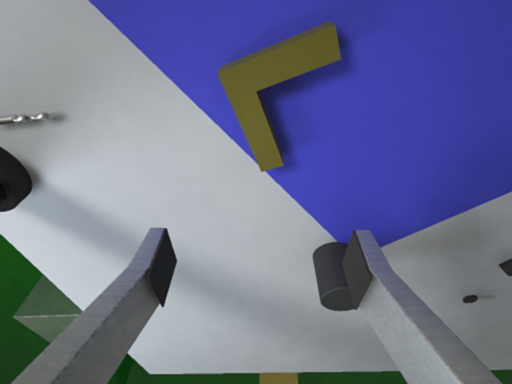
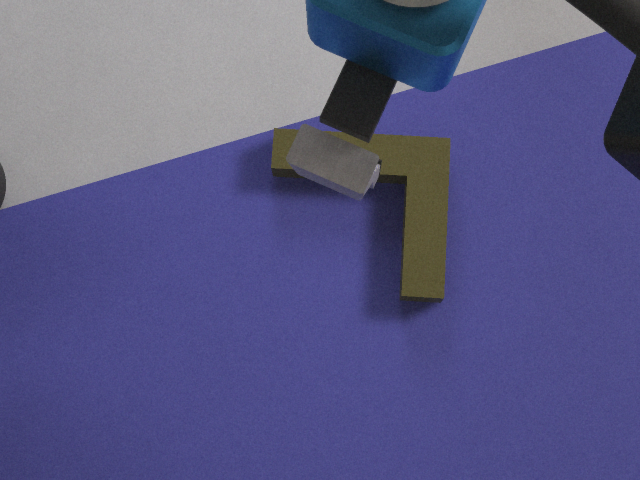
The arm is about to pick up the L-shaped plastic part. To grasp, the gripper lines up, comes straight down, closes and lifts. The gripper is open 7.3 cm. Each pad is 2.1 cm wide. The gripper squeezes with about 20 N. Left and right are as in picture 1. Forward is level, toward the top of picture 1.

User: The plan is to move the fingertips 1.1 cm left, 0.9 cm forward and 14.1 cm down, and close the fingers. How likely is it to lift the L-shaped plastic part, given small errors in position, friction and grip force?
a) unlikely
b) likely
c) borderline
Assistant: c

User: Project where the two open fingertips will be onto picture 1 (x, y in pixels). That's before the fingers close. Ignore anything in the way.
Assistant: [201, 99] and [292, 99]
